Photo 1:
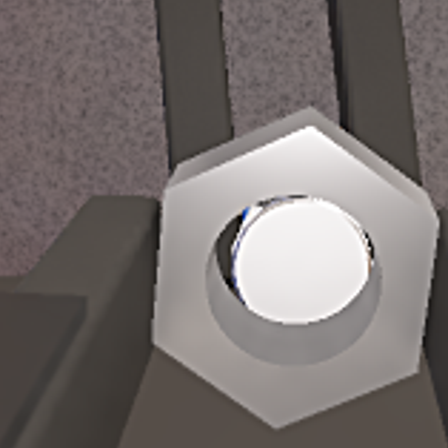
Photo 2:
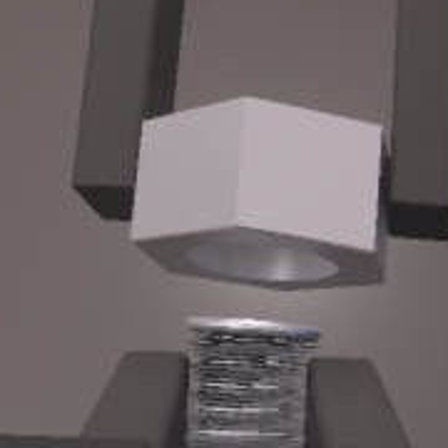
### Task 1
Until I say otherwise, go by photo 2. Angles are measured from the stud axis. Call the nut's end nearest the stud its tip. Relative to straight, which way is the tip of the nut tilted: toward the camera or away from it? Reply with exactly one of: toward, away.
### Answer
toward
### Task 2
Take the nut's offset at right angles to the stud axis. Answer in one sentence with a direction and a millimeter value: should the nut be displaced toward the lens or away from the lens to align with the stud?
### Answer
It should be displaced 4.0 mm away from the lens.
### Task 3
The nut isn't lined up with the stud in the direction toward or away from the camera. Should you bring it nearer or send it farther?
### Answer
Farther
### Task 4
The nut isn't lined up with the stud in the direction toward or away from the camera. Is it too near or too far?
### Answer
Too near
